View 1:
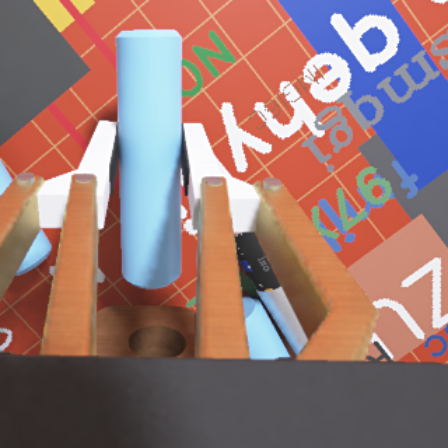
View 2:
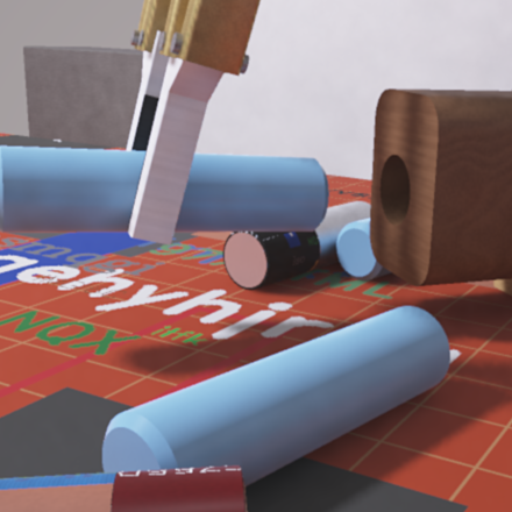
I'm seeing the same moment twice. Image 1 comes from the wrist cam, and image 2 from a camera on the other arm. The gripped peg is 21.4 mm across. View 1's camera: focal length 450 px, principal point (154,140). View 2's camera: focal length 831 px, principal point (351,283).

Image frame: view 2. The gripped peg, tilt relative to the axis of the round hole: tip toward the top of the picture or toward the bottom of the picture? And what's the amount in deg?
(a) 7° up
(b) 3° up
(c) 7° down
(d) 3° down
d

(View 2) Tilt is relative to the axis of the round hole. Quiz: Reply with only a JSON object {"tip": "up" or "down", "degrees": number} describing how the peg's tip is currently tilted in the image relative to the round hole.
{"tip": "down", "degrees": 3}

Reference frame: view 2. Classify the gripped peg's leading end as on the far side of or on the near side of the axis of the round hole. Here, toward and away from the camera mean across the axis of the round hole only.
near side

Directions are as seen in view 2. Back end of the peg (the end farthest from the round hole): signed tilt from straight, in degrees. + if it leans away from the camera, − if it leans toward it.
-2°

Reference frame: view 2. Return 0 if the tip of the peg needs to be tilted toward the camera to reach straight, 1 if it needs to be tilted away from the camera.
0
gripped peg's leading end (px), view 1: (151,276)
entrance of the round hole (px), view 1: (157,341)
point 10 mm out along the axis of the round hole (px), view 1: (157,317)
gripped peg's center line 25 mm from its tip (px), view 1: (150,211)
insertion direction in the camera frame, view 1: [-0.02, 0.99, 0.16]
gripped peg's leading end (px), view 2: (317,194)
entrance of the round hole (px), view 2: (394,190)
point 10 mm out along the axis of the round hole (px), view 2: (364,191)
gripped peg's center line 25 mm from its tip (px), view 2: (234,193)
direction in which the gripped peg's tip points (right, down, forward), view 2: [0.91, -0.03, 0.42]
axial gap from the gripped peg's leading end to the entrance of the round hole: 26.1 mm
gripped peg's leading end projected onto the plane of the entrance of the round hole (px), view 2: (398,191)
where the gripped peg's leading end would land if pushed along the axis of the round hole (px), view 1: (150,341)

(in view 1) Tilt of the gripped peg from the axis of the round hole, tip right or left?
right

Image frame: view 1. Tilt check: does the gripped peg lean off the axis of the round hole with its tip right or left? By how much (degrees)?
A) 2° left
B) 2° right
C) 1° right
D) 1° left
B

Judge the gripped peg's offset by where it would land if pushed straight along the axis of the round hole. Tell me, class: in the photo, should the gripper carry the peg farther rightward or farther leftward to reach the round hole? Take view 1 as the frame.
It should carry it farther rightward.

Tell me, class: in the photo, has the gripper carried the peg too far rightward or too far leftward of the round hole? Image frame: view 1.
It has carried it too far leftward.
